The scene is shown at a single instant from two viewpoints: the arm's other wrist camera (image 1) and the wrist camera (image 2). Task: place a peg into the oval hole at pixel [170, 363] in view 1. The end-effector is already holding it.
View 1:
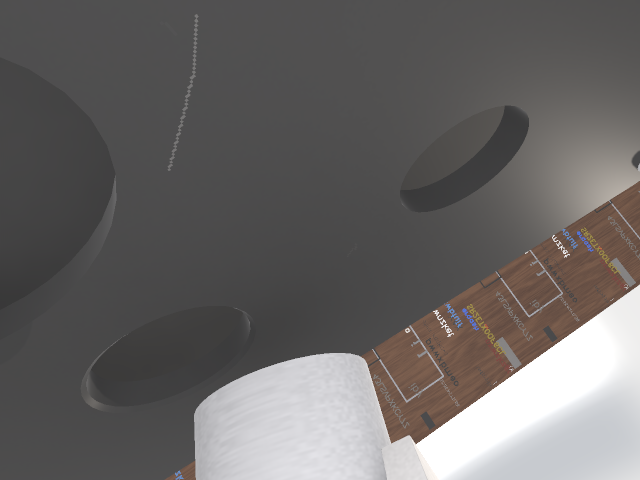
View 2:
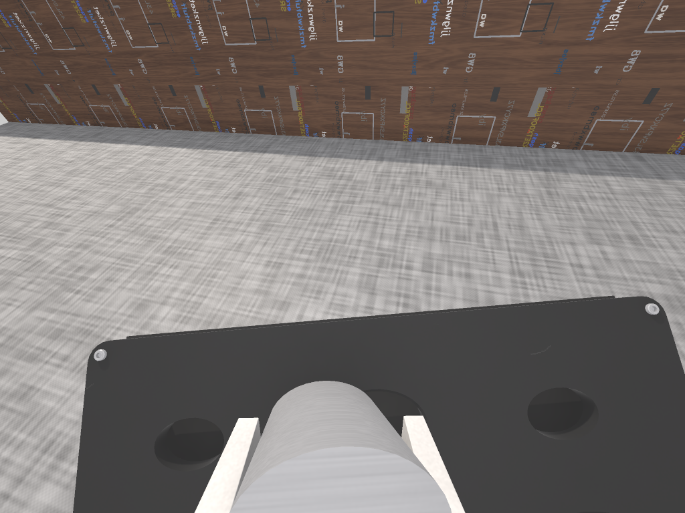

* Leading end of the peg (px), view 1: (280, 393)
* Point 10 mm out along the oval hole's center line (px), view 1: (175, 406)
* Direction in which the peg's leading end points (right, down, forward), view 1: [-0.21, -0.73, 0.65]
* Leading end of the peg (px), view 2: (324, 419)
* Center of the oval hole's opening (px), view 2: (375, 428)
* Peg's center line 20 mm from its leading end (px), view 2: (328, 443)
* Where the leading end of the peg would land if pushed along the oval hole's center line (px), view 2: (327, 406)
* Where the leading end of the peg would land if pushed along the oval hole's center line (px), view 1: (263, 334)
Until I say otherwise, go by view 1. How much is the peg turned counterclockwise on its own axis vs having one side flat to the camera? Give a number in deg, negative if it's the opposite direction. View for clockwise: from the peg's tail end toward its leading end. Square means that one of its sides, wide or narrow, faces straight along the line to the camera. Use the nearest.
26.0
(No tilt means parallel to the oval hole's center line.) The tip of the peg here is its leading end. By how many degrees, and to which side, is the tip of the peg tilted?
6.2° to the right
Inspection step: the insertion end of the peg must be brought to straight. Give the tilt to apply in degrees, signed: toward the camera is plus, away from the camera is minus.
-4.5°
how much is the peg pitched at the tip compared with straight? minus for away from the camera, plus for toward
+4.5°
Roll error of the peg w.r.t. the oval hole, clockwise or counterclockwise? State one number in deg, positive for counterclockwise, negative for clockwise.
-4.4
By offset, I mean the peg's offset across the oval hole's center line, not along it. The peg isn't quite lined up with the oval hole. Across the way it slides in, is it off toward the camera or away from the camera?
toward
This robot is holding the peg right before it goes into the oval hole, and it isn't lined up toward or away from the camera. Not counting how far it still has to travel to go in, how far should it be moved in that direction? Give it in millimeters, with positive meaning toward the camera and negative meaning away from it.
-2.3 mm
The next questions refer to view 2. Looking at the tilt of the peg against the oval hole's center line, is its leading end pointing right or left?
Left
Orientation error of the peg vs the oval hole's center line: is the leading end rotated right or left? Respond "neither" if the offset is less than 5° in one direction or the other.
Left
